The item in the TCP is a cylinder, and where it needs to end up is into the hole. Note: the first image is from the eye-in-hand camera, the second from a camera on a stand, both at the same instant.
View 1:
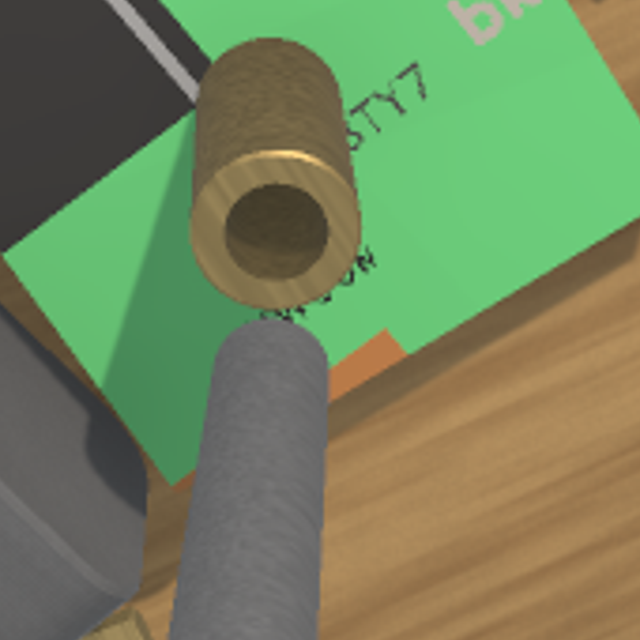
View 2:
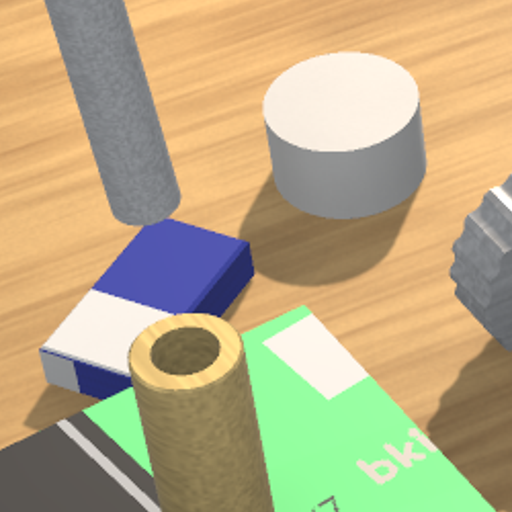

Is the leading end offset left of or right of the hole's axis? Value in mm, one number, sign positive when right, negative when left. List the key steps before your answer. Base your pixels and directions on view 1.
Leading end at (271, 369), hole at (276, 232)
Gap along the axis ≈ 26.1 mm
Pushed straight in, it lands at (265, 237)
Its miss has a component of 10.9 px left
Scale that way ≈ 11.23 px/mm
Offset = 10.9 / 11.23 = 1.0 mm
Answer: -1.0

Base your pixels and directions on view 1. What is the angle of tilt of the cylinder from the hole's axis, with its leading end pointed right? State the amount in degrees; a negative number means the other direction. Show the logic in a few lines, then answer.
Leading end at (271, 369)
30 mm back along its center line: (248, 592)
If it were straight, that would be at (281, 586)
The difference has a component of 33.9 px left
At about 16.1 px/mm, that's 33.9 / 16.1 = 2.1 mm
Its tail end leans asin(2.1 / 30) = 4° that way, so its leading end points right
Answer: 4

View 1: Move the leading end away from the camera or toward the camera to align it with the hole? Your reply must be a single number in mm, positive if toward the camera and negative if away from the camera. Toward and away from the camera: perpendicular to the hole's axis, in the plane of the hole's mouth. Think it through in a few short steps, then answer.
View 1: leading end at (271, 369), hole at (276, 232)
View 2: leading end at (146, 204), hole at (185, 350)
Let g be the gap along the axis, d the offset away from view 1's camera, and s the offset to the right in view 1
s ≈ -1.0 mm
In view 1 it looks 10.3 mm out along the axis: 0.38 g + 0.92 d + 0.01 s = 10.3
In view 2 it looks 19.0 mm out along the axis: 0.73 g - 0.67 d - 0.1 s = 19.0
Solving: g = 26.2 mm, d = 0.4 mm
Answer: 0.4
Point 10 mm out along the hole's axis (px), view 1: (279, 278)
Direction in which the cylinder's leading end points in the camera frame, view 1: [-0.02, -0.26, 0.97]
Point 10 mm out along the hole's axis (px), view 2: (173, 295)
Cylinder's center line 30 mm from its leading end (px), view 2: (89, 17)
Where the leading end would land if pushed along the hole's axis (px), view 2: (177, 353)
